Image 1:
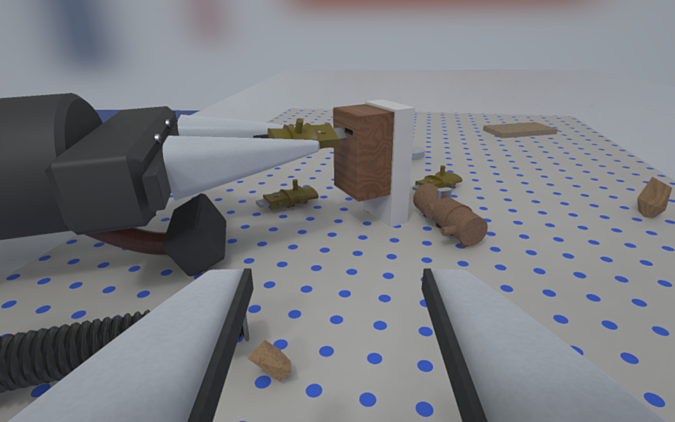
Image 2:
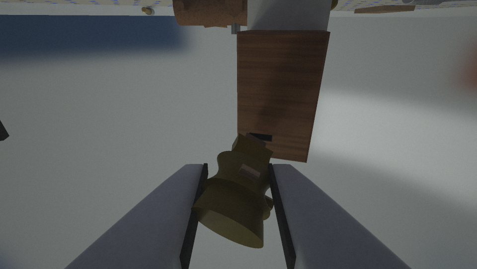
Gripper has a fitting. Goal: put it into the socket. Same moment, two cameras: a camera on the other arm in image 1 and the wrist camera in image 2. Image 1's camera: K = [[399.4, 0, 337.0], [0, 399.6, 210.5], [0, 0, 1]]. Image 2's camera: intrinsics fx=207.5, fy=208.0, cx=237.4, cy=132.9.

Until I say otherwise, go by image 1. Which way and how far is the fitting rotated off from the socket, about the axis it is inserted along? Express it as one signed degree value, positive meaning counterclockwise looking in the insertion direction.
-26°
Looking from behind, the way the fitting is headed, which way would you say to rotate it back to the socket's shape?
Counterclockwise.
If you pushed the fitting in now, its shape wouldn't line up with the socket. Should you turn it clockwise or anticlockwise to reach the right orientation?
Turn it anticlockwise.
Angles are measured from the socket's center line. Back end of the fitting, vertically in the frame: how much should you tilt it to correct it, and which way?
2°, down
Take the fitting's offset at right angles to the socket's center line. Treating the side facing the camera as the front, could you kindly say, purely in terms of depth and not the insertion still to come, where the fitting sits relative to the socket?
In front of it
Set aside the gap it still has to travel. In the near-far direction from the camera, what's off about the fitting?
It's too near the camera.
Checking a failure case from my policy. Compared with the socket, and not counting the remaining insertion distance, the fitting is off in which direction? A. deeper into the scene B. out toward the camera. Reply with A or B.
B
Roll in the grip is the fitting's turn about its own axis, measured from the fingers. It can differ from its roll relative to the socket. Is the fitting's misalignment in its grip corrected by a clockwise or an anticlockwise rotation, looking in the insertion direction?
Anticlockwise
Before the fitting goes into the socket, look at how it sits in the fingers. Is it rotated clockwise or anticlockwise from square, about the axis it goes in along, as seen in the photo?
It's rotated clockwise from square.
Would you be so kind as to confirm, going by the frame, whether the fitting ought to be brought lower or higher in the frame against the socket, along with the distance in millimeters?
Higher, 1.2 mm
